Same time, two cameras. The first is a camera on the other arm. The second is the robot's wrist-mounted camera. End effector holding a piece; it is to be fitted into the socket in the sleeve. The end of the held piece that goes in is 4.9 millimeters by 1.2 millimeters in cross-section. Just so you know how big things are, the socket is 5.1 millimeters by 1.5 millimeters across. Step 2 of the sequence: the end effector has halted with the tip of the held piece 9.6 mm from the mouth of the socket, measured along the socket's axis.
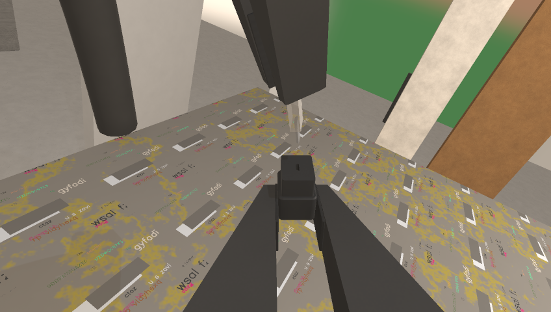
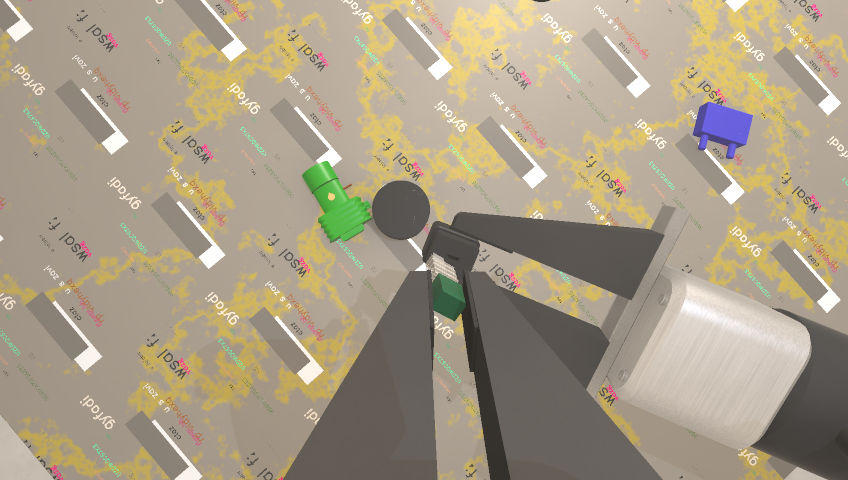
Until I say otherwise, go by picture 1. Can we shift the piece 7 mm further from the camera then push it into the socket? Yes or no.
No. That move goes the wrong way. Tilt the piece's tail end 7° to the right and 7° further from the camera, pivoting on its tip. Roll it 10° anticlockwise, as seen from its tail end. Shift the piece 7 mm nearer to the camera. Then guide it straight in.
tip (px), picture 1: (298, 140)
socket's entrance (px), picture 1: (297, 167)
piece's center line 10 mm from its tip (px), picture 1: (296, 122)
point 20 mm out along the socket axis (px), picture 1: (299, 129)
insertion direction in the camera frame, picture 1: [0.00, 0.81, 0.59]
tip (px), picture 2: (437, 256)
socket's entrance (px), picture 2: (452, 257)
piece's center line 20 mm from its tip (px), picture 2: (442, 279)
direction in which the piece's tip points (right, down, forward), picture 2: [-0.05, -0.37, 0.93]
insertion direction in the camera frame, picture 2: [0.00, -0.21, 0.98]
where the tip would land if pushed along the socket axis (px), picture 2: (436, 250)
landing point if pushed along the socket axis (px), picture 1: (297, 157)
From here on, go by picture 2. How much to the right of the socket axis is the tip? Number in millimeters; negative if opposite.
-7
